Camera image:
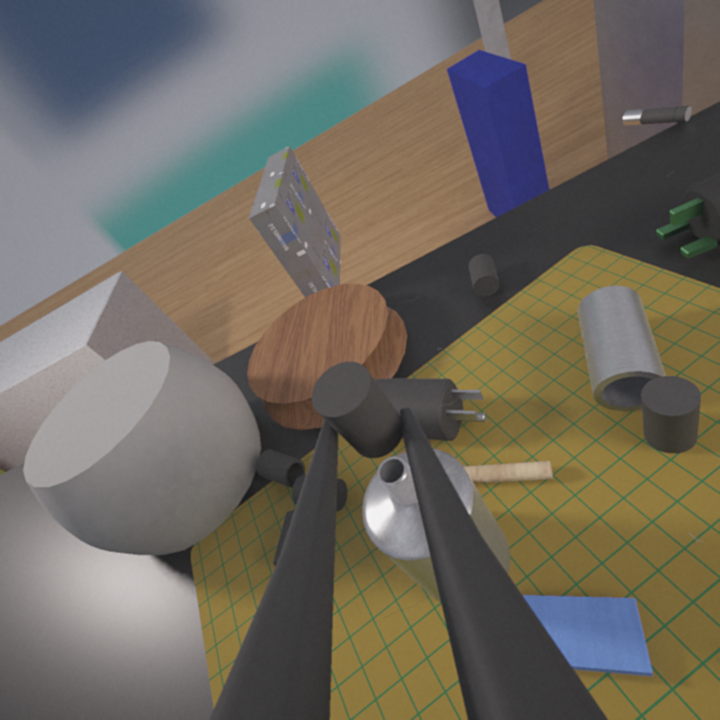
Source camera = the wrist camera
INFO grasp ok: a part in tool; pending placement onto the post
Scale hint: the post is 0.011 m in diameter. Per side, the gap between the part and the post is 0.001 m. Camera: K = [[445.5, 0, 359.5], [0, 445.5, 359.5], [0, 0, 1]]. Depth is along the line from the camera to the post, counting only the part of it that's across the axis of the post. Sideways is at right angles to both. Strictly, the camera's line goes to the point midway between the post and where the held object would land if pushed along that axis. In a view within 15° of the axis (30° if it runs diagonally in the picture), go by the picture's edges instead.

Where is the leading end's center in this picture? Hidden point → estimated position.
[377, 432]

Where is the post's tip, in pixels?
[391, 470]

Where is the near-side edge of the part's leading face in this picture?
[393, 451]

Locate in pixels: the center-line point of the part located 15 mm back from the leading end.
[357, 408]

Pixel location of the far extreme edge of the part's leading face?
[363, 415]

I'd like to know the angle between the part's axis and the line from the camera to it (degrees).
36

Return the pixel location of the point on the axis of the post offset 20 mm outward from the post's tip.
[366, 439]

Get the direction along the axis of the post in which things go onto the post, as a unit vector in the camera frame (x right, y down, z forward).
[0.44, 0.64, 0.63]

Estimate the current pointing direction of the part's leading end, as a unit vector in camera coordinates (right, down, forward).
[0.41, 0.57, 0.72]

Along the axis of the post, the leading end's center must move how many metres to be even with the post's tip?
0.0210 m

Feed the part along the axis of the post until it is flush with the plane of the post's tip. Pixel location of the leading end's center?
[404, 466]

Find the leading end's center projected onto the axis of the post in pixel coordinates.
[364, 437]

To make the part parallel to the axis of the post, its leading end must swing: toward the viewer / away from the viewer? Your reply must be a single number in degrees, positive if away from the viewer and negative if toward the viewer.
-6
